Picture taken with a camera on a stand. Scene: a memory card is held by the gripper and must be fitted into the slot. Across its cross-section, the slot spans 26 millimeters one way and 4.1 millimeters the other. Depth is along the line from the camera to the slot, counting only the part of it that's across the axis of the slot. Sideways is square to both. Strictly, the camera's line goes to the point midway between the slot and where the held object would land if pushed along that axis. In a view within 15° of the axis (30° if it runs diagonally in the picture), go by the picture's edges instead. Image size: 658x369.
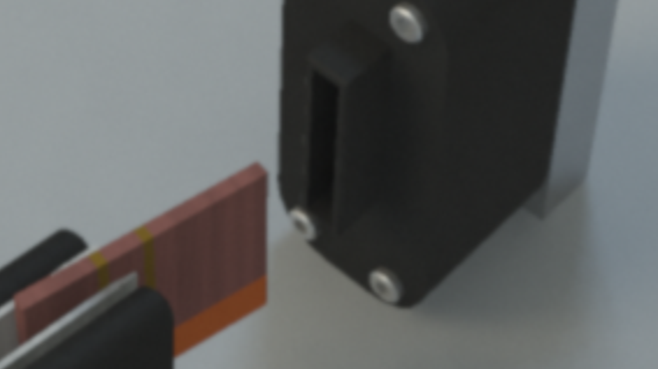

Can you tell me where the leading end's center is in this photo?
[263, 234]

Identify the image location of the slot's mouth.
[322, 150]

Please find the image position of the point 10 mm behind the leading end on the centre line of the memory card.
[191, 275]

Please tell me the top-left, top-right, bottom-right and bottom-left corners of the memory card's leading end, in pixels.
[258, 160], [269, 172], [267, 303], [257, 292]

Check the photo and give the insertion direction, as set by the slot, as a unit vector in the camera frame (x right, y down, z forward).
[0.67, -0.48, 0.56]

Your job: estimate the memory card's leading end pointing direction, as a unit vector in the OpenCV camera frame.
[0.81, -0.37, 0.46]

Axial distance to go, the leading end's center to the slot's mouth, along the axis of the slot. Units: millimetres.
10.8 mm

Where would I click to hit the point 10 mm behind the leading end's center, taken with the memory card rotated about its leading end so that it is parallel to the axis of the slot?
[202, 286]

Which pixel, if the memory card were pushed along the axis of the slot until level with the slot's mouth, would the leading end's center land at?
[325, 179]

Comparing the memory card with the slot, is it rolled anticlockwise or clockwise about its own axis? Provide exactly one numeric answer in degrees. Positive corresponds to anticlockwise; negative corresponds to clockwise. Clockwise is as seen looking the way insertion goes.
2

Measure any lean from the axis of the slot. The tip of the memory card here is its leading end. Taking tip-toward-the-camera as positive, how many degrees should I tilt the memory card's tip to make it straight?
-4 degrees

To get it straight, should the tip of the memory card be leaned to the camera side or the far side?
Lean it 4° to the far side.

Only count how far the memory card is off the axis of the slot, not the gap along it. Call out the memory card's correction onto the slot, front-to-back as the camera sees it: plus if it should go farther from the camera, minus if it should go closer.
-4.1 mm

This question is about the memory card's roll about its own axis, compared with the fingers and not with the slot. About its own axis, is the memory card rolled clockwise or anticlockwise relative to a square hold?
Clockwise

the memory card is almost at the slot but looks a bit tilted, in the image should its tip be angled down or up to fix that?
its tip should be angled up.

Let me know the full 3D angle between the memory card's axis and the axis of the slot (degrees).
11°
